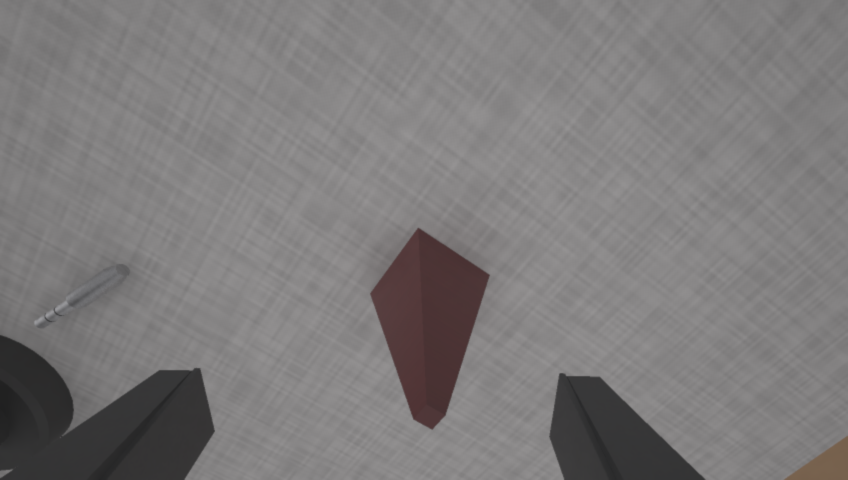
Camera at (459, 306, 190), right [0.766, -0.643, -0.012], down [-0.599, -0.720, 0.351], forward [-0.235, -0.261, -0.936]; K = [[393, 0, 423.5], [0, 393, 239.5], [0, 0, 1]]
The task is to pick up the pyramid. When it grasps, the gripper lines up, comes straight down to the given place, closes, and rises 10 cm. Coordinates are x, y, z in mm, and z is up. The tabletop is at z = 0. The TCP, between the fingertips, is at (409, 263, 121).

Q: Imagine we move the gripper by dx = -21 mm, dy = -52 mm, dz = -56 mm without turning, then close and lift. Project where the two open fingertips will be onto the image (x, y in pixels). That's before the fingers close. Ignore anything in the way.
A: (350, 402) and (541, 405)

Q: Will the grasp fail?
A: Yes
